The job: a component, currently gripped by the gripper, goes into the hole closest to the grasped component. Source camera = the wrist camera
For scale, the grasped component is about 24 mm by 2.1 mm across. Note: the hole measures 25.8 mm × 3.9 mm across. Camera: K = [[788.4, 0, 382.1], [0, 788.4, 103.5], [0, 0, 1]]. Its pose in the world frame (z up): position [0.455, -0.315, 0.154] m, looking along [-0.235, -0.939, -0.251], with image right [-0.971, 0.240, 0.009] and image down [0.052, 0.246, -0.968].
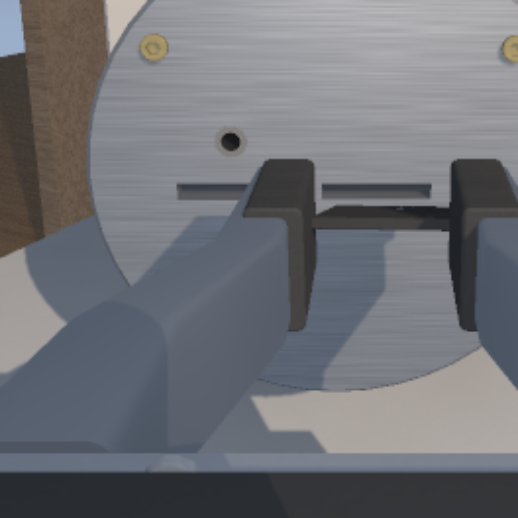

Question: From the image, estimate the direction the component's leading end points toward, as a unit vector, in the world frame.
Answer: [-0.31, -0.90, -0.31]
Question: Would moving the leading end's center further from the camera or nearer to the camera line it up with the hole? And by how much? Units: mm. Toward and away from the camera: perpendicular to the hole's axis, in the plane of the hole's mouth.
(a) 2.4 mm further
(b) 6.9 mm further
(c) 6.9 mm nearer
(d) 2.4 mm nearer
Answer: a
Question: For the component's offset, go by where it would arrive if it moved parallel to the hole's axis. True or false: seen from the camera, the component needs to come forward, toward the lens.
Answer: False
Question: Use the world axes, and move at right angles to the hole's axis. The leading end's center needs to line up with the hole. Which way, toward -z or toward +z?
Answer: -z
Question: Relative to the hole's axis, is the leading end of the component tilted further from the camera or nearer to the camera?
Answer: Further
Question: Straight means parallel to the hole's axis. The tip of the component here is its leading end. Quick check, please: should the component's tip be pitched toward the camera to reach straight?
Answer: Yes
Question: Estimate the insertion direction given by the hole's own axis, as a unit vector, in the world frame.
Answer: [-0.21, -0.98, 0.00]
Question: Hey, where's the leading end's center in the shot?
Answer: [392, 210]
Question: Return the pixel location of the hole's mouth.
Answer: [376, 191]
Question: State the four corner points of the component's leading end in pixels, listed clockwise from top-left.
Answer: [336, 205], [449, 206], [449, 216], [336, 215]
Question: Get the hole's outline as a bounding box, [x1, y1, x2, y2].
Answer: [321, 183, 431, 199]
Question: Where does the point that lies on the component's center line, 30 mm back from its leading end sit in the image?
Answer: [381, 223]
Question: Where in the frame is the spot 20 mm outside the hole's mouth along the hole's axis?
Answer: [378, 225]
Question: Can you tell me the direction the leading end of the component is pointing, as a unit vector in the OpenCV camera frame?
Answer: [0.08, 0.06, 0.99]
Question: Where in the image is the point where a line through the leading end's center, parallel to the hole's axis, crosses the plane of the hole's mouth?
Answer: [389, 181]
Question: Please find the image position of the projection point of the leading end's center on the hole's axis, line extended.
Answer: [378, 222]
